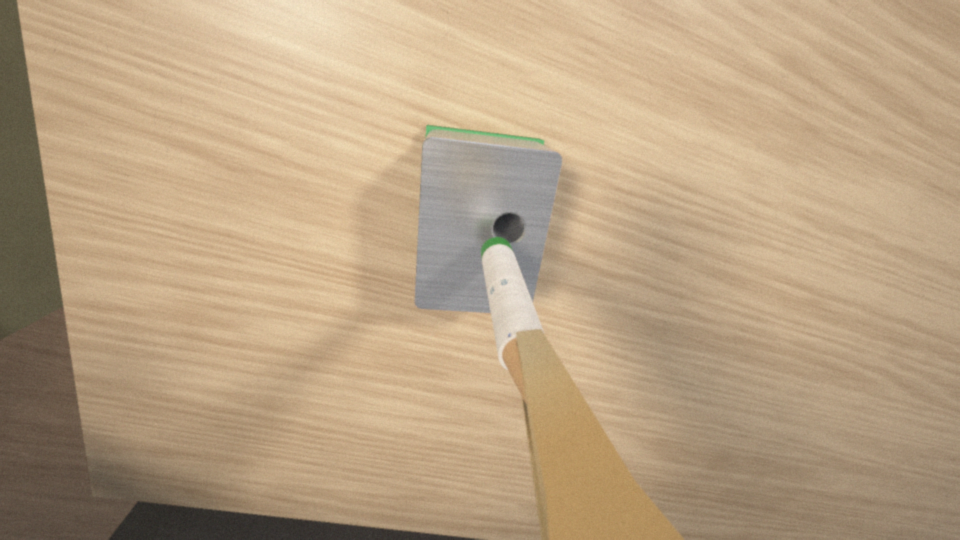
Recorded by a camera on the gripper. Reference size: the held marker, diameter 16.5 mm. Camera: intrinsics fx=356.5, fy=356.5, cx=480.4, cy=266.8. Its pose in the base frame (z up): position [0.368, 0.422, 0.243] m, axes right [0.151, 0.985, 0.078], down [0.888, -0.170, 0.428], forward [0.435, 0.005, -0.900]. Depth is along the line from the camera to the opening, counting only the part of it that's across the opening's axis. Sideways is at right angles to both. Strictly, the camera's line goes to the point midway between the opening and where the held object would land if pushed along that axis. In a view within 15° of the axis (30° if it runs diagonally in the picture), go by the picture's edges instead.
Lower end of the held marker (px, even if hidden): [496, 251]
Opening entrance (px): [508, 228]
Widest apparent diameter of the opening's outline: 32 px
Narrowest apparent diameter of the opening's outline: 29 px
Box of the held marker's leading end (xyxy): [482, 238, 509, 263]
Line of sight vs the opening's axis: 21°
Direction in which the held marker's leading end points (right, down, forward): [-0.07, -0.43, 0.90]
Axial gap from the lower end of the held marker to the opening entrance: 11.0 mm
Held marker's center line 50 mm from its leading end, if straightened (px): [510, 299]
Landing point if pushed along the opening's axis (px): [493, 243]
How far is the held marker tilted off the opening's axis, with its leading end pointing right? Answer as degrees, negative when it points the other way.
1
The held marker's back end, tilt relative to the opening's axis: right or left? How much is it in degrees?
Left, 1°
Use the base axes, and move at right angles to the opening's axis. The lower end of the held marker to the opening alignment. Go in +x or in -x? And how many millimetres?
-x, 6.9 mm
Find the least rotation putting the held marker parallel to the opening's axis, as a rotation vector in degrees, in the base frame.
[-1, 0, 0]
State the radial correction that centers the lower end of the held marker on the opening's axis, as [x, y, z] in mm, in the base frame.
[-6.9, 9.2, 0.0]
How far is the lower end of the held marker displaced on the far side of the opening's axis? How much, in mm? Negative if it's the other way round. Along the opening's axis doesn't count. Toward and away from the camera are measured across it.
4.8
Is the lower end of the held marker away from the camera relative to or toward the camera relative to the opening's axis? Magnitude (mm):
Away, 4.8 mm
